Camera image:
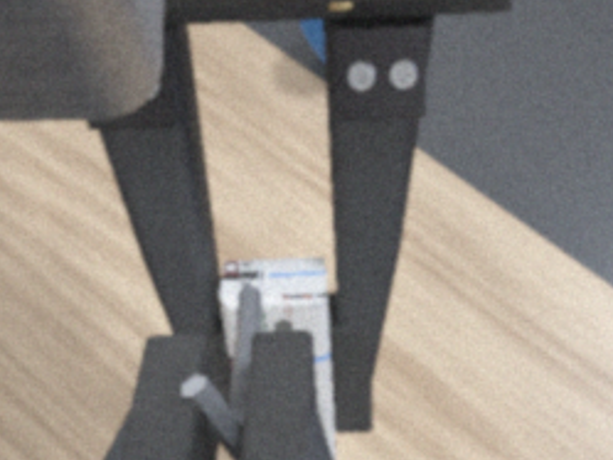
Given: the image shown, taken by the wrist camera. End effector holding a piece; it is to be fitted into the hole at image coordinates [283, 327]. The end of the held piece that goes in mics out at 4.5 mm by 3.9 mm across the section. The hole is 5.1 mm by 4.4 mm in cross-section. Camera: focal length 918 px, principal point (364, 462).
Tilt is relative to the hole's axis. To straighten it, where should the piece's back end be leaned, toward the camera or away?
It should be leaned toward the camera.

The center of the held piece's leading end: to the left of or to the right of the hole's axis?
left

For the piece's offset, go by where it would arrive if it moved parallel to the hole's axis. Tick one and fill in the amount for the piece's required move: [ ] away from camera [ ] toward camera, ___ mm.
Away from camera, 24.0 mm

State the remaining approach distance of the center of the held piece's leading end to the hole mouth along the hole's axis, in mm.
23.3 mm

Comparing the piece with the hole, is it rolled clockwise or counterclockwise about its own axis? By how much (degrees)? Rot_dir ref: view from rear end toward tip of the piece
Can't tell exactly from this view: probably between 6° counterclockwise and 41° counterclockwise. A closer look or another angle would help.

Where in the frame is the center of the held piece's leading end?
(250, 293)

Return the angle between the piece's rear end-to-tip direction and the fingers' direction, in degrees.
2

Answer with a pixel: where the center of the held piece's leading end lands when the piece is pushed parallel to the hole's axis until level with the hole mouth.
(254, 229)

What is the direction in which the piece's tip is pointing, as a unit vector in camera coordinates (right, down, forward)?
[-0.05, -0.72, 0.69]

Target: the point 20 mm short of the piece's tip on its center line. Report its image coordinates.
(246, 363)
